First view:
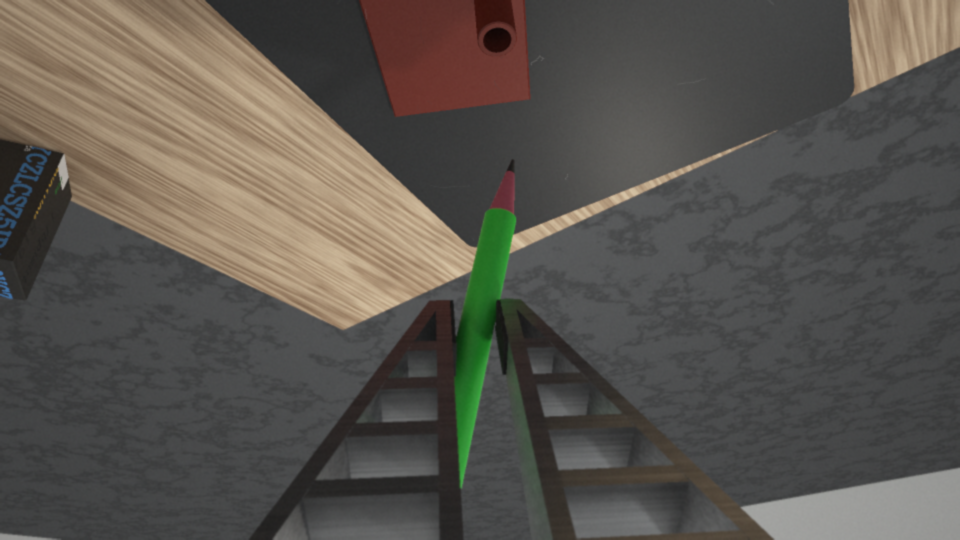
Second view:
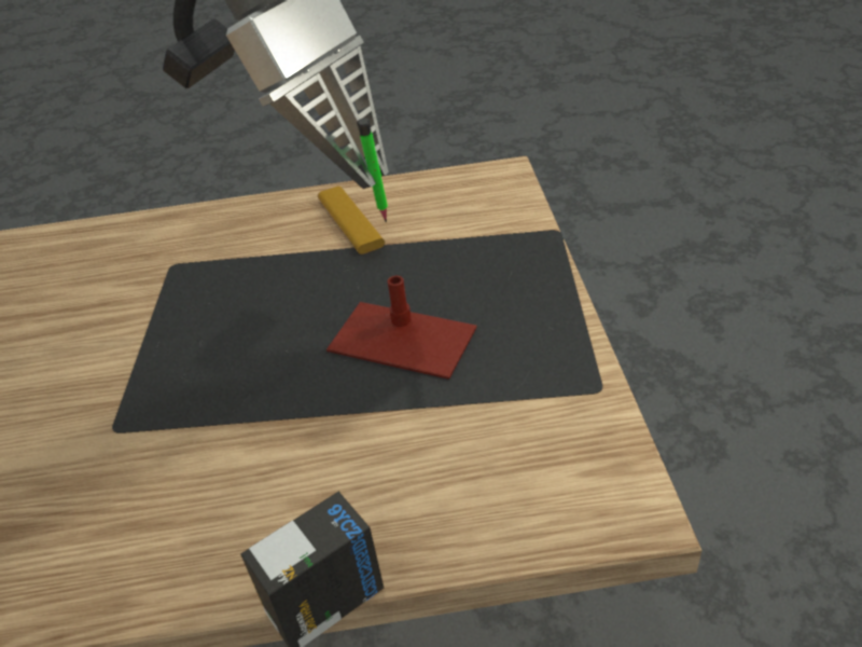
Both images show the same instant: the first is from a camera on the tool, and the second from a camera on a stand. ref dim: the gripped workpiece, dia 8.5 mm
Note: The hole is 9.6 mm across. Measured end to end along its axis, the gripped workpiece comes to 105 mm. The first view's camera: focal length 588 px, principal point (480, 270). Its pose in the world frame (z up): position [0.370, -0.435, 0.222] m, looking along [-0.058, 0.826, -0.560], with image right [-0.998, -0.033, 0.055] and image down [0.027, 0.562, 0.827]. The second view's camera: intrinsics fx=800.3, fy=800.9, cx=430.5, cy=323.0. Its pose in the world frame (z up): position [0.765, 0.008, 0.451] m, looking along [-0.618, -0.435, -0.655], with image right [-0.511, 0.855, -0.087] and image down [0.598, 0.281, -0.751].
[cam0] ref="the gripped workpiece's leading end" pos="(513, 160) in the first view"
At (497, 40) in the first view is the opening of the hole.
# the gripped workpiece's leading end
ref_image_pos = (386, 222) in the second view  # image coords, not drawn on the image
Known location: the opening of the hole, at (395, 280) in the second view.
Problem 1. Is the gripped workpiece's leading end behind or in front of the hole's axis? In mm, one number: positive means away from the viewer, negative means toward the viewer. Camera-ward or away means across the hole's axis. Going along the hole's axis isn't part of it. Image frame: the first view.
-1.0
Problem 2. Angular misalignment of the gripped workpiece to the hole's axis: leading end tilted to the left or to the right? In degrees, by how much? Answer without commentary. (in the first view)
15.4° right
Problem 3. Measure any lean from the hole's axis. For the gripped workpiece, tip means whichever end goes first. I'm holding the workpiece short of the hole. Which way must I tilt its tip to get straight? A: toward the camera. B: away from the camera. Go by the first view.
B
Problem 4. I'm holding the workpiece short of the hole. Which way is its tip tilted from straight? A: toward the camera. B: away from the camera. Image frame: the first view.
A
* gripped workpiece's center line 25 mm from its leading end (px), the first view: (496, 235)
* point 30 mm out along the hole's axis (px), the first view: (504, 99)
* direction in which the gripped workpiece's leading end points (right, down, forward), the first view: [0.20, -0.87, 0.45]
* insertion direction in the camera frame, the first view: [-0.06, -0.83, 0.56]
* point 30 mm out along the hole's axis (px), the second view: (391, 250)
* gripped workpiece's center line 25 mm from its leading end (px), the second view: (381, 200)
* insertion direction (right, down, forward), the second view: [0.09, 0.75, 0.65]
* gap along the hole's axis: 57.0 mm
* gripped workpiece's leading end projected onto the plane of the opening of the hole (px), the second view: (394, 279)
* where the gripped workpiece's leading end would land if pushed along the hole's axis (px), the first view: (498, 37)
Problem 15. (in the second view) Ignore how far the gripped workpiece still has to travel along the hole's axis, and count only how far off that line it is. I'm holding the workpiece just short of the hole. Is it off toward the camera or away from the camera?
It's off away from the camera.
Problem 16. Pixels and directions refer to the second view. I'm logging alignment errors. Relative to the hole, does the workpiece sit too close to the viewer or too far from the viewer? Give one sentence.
It sits too far from the viewer.
